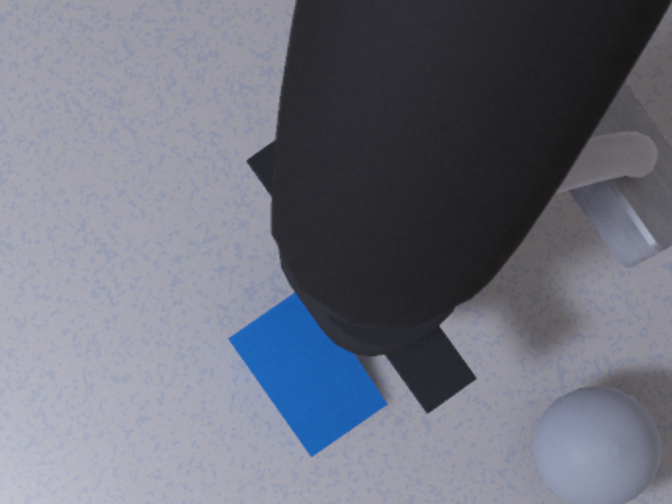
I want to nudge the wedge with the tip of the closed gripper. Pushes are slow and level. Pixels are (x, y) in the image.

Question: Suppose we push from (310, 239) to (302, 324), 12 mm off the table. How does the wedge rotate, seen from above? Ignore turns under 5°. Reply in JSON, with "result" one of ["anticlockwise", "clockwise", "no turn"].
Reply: {"result": "no turn"}
